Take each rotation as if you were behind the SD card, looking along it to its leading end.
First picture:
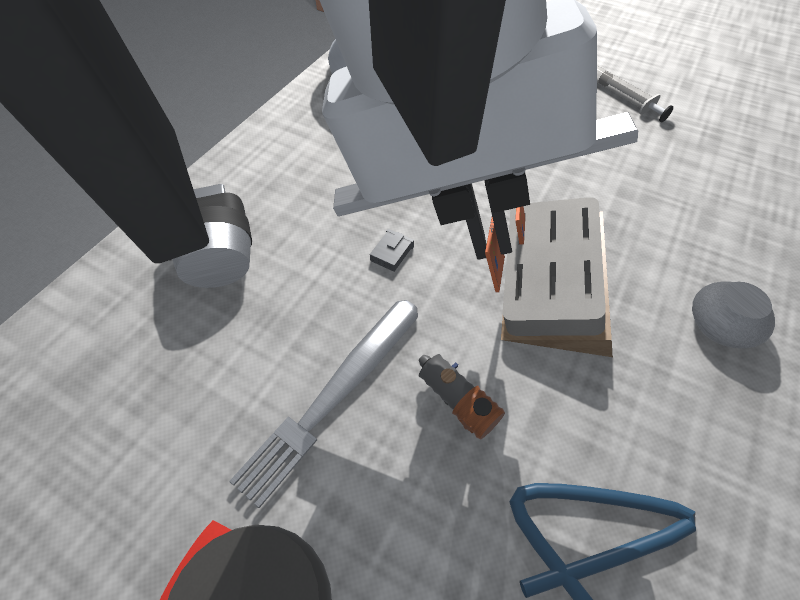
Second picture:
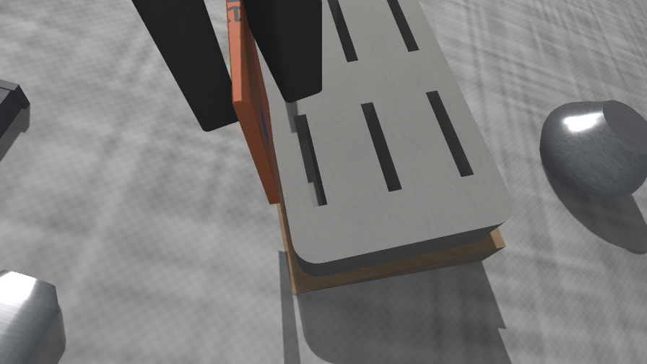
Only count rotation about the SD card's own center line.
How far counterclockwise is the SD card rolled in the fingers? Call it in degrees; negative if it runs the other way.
-15
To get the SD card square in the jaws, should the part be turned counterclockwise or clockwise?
counterclockwise
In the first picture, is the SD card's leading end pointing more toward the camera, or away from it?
away
